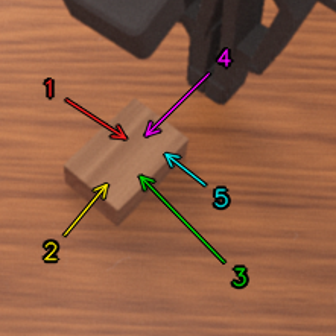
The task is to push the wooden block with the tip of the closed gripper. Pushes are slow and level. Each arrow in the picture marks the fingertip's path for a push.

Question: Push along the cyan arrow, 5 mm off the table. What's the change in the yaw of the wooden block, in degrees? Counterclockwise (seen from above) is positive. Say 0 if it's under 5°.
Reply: 27
